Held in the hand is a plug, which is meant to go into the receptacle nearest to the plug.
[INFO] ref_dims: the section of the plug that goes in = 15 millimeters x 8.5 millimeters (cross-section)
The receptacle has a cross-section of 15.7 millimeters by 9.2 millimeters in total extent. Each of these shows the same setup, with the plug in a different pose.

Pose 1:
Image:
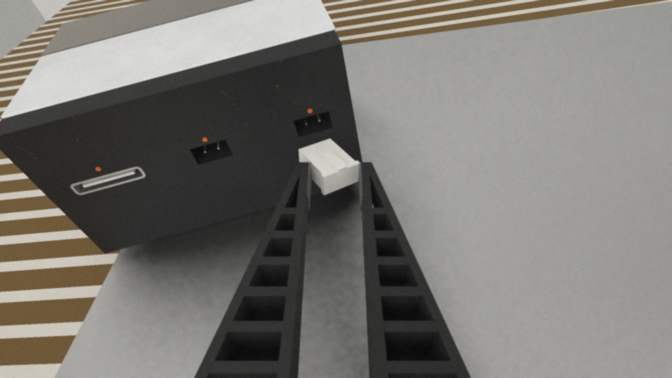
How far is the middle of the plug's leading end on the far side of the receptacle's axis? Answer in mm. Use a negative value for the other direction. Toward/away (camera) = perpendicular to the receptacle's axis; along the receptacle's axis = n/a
+4.1
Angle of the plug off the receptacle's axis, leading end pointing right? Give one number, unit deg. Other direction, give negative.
-20
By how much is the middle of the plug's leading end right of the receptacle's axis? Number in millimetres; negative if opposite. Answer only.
-2.8

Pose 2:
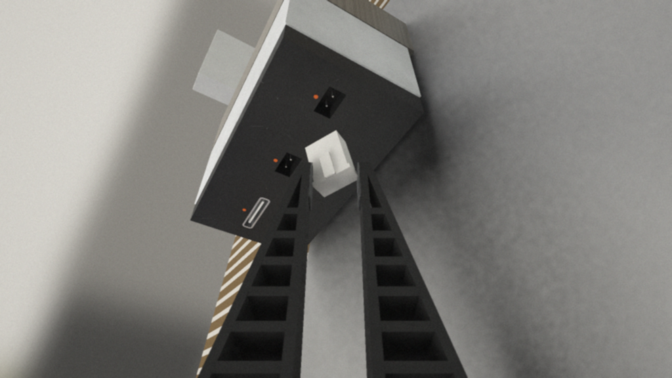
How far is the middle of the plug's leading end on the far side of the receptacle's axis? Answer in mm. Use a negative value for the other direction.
-0.2
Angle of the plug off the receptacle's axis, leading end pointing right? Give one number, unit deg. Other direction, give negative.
-13
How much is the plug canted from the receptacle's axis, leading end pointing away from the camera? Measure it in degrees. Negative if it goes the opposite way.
-5
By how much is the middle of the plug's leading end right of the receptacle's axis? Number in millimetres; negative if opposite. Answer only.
-1.7

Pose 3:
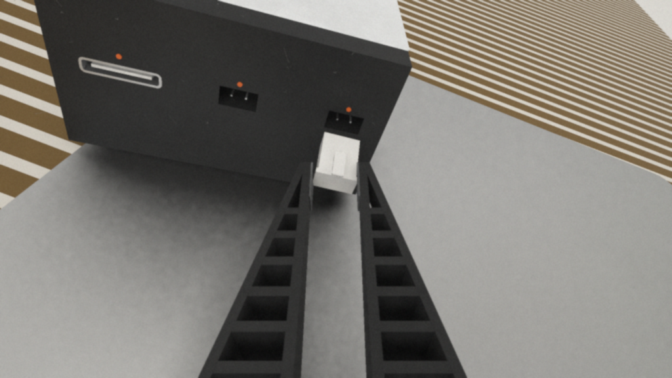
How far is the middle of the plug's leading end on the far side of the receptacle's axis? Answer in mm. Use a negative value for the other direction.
+1.5
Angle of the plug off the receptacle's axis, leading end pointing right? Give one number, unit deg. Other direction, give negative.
+6
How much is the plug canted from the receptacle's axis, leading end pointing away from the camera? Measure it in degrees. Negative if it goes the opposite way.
-8
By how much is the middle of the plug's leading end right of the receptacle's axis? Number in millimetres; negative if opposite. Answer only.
-1.8

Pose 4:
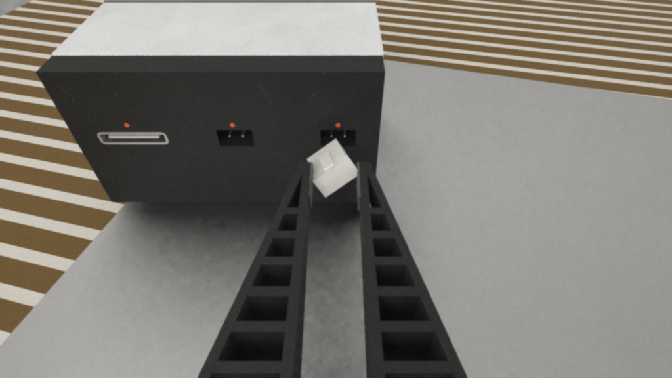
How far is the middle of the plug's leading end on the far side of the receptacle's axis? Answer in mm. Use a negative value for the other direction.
+1.0
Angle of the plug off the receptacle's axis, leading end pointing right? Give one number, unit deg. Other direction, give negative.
-11
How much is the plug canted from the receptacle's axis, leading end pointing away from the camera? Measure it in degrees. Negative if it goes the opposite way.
+18
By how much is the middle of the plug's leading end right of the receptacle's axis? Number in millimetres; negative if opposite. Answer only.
-4.9
